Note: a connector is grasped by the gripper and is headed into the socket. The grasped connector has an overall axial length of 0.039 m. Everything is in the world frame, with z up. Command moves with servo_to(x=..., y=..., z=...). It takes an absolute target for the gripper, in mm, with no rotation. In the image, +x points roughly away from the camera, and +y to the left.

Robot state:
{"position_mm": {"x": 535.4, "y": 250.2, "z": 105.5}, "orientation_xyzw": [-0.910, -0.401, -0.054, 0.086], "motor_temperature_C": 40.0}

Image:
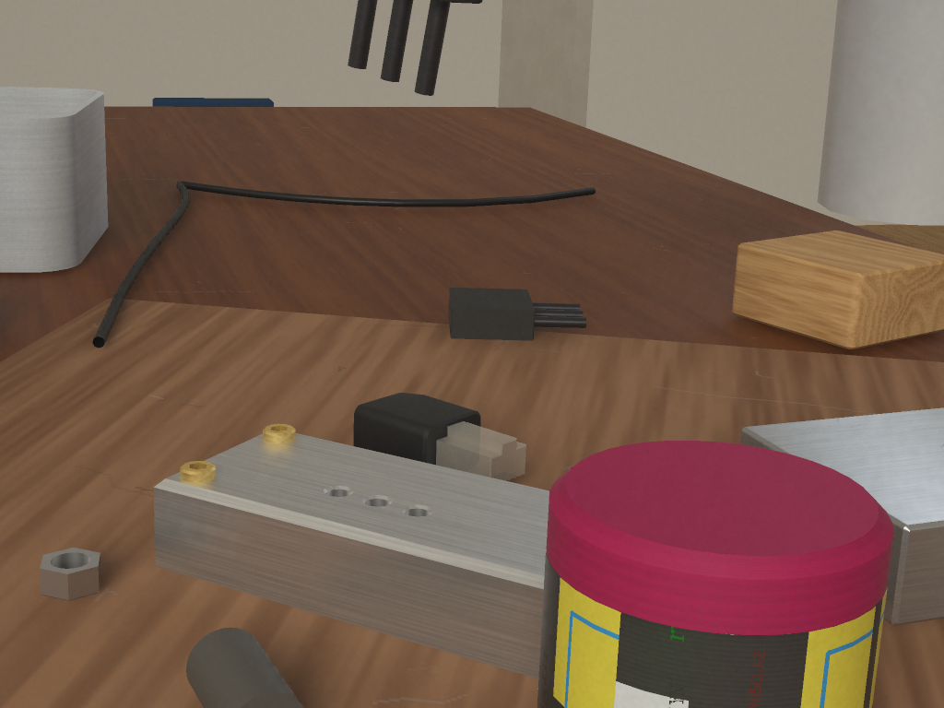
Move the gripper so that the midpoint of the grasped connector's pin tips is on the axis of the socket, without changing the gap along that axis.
servo_to(x=530.5, y=250.5, z=105.5)
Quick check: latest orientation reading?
[-0.910, -0.401, -0.054, 0.086]
